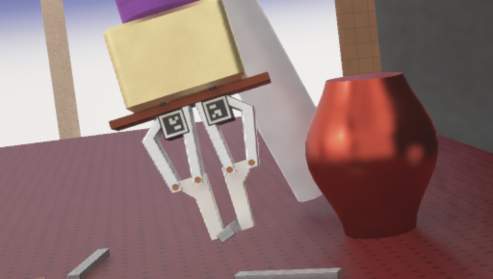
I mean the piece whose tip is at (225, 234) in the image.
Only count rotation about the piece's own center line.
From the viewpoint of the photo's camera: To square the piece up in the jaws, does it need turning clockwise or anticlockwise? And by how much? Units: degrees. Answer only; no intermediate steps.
18° clockwise
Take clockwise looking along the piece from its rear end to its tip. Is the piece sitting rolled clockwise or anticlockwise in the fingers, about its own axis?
clockwise
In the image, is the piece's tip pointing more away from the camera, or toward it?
toward
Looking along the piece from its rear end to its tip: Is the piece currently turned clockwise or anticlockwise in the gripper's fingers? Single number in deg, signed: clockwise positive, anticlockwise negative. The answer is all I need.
18
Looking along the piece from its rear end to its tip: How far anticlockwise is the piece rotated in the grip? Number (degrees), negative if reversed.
-18
